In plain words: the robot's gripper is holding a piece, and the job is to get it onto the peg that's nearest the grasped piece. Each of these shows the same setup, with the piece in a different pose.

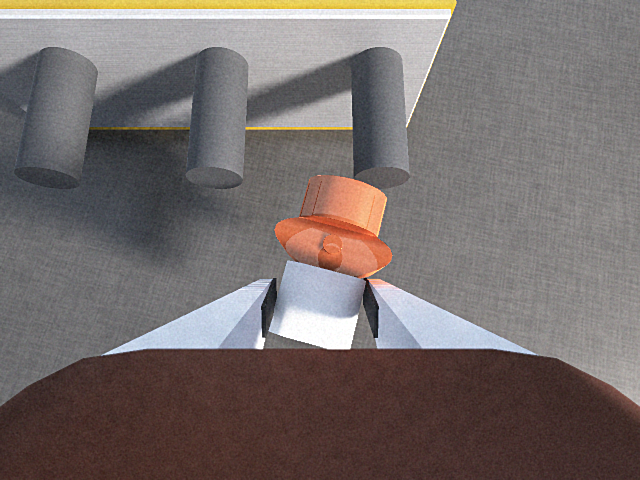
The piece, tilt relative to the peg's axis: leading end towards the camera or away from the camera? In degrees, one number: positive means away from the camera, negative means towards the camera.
-4
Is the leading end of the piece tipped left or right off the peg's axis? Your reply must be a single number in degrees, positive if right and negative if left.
+15

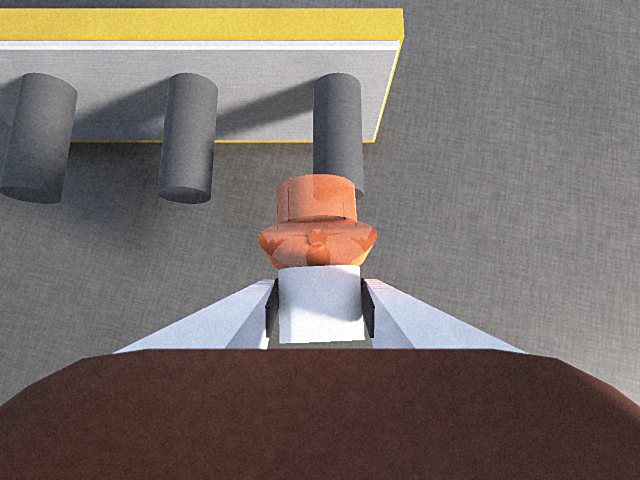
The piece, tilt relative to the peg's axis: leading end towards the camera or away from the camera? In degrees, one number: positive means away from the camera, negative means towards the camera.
0
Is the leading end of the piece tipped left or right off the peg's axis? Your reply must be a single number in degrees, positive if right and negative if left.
-3

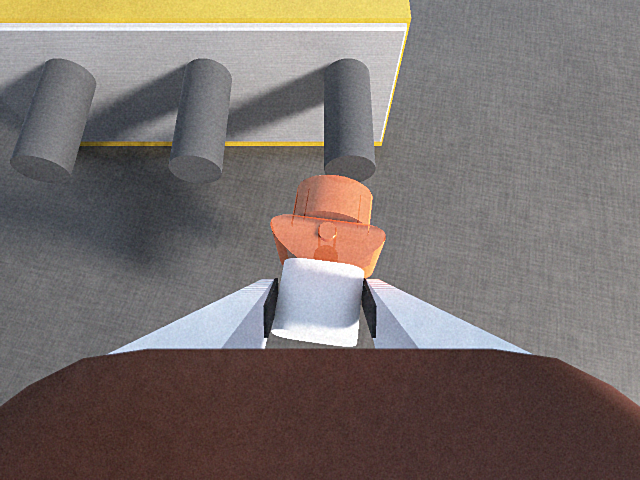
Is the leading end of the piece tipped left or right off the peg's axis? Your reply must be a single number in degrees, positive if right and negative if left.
+8

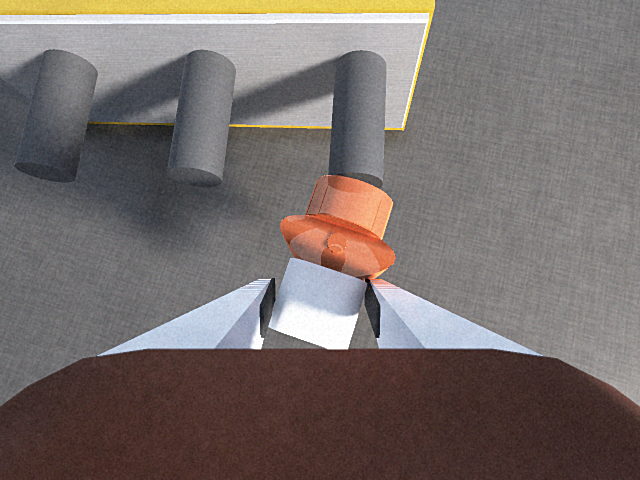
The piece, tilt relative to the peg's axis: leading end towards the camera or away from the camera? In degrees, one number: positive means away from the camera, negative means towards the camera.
-1
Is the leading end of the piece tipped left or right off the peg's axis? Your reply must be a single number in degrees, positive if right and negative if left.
+15

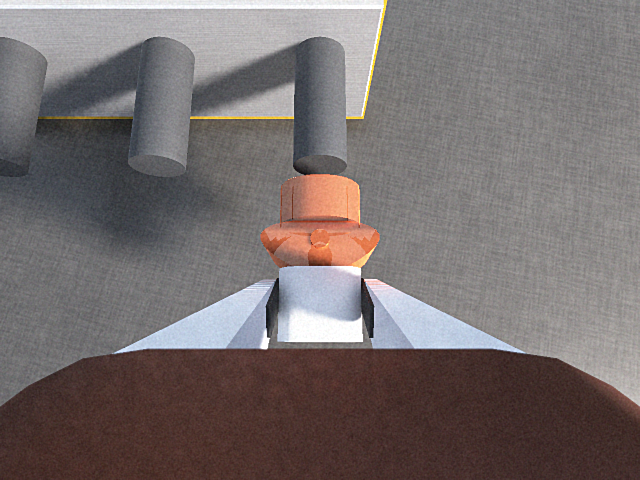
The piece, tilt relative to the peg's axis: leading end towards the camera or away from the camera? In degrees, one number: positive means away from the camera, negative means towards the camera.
0
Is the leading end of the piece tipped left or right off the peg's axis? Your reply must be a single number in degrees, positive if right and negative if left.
0

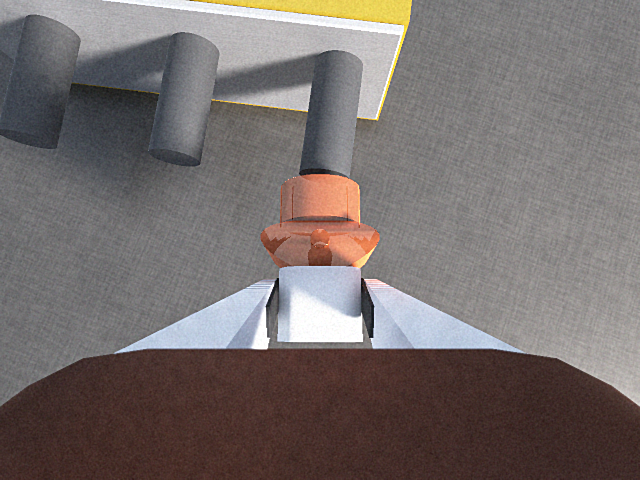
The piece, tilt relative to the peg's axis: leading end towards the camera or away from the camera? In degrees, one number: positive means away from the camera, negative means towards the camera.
+6
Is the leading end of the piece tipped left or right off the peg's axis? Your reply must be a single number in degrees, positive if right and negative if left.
-7

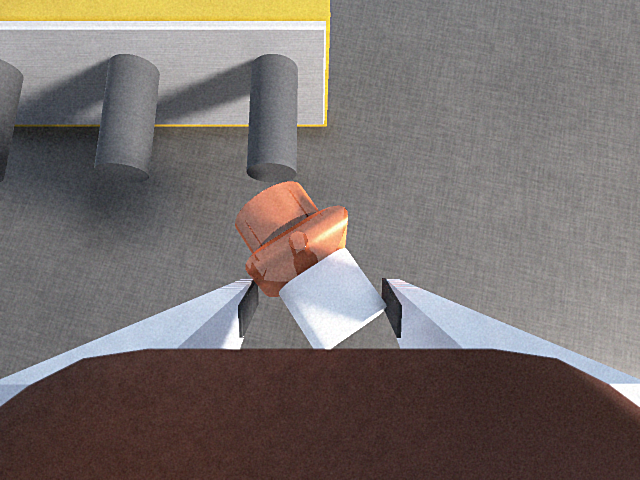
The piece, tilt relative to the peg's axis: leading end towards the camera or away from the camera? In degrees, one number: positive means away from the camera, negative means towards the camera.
+11
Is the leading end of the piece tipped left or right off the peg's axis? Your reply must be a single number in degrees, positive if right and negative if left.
-32

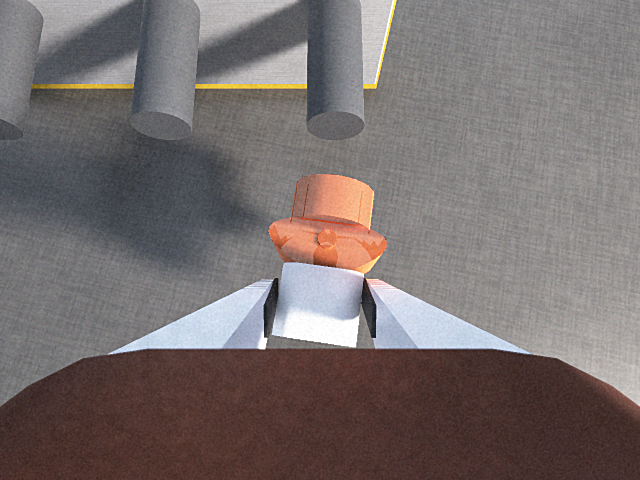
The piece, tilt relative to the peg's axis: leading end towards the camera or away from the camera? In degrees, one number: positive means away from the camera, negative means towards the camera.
+1
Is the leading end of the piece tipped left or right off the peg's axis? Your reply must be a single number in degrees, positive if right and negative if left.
+8
